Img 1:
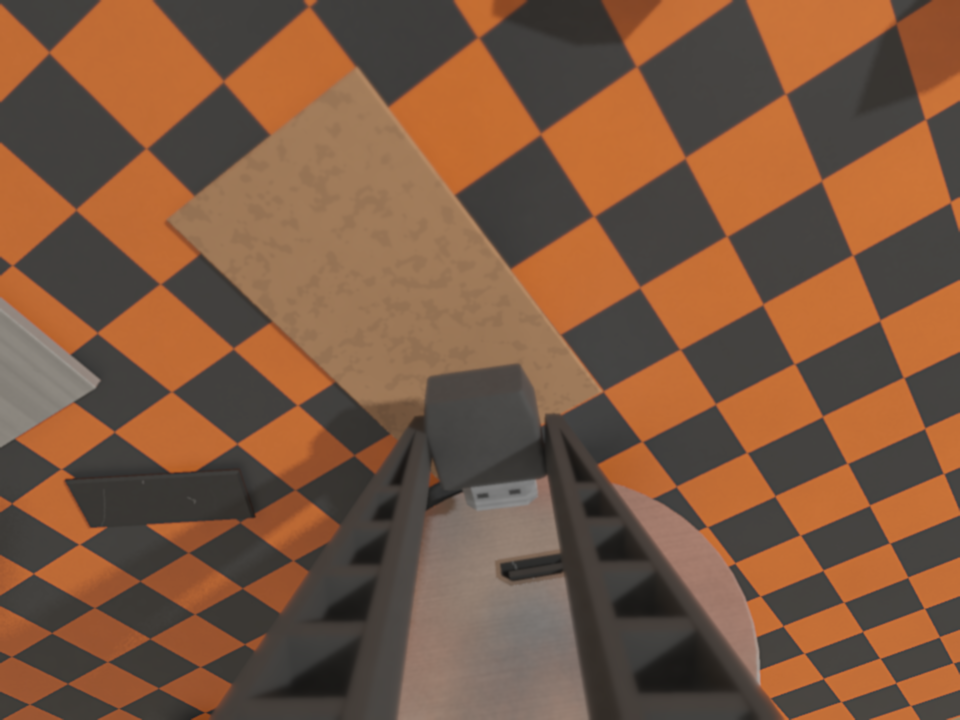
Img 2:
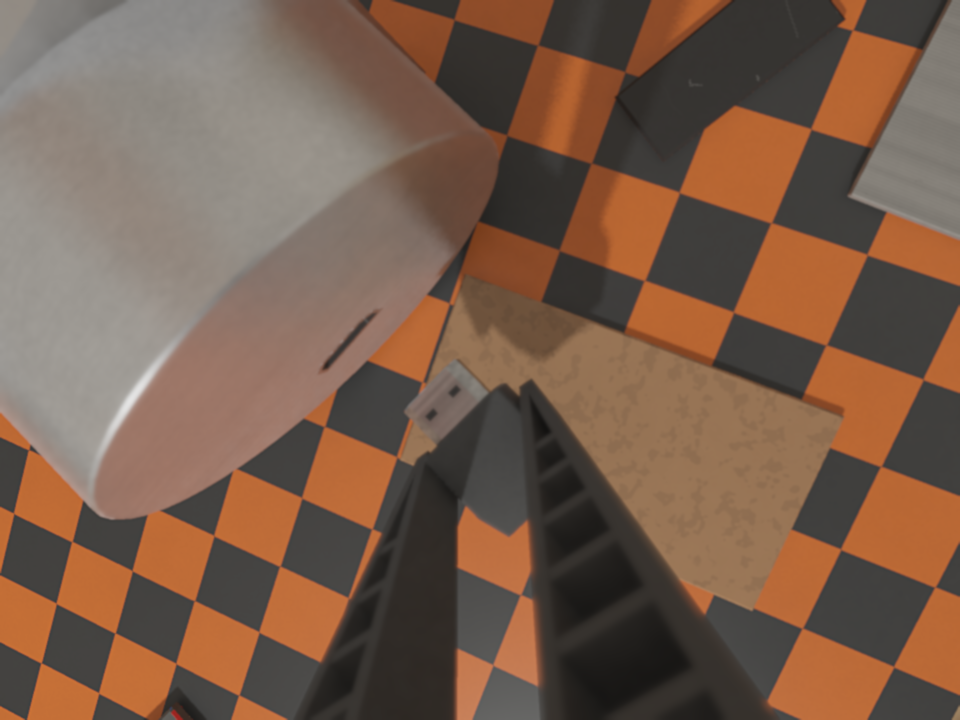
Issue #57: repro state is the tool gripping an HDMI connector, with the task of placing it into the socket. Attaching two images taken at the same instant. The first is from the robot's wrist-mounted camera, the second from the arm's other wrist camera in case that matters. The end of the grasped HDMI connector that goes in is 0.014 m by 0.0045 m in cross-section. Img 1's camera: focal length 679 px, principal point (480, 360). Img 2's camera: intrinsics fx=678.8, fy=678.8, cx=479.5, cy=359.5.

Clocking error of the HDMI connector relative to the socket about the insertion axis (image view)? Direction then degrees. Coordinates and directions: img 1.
CW 3 deg
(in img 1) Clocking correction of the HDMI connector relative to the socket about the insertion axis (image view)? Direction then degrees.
CCW 3 deg
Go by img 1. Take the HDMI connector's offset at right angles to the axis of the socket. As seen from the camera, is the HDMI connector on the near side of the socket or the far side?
far
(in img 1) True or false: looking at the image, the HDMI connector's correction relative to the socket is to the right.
True
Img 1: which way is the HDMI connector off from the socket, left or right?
left
